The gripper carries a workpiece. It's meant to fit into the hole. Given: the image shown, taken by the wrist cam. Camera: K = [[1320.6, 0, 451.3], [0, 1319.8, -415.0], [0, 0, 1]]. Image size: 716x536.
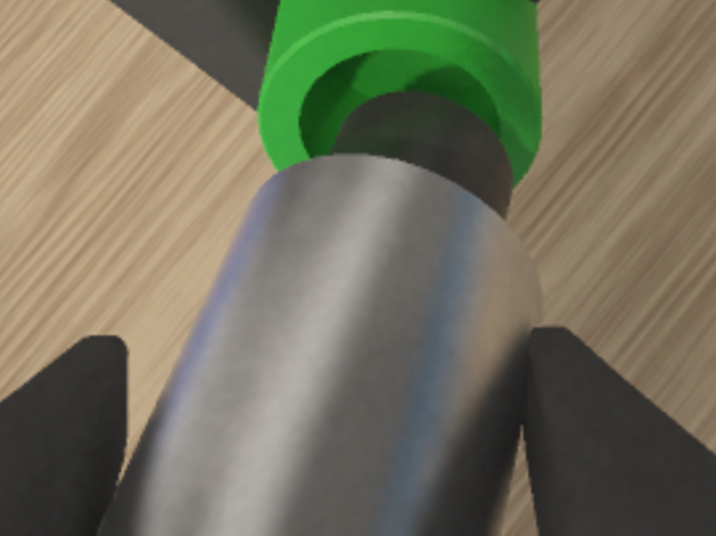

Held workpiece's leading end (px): (425, 159)
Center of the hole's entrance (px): (399, 128)
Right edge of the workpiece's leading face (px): (510, 179)
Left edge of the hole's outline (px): (298, 121)
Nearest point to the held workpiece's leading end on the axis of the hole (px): (397, 151)
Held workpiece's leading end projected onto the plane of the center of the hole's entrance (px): (427, 135)
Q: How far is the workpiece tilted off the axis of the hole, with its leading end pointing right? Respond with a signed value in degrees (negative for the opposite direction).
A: 12
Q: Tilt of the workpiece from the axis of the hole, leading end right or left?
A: Right
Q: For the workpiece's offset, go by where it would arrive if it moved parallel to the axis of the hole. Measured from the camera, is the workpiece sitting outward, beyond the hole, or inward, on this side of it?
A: Outward
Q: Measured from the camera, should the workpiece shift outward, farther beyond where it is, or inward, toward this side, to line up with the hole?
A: Inward
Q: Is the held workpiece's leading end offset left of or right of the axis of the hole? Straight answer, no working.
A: Right
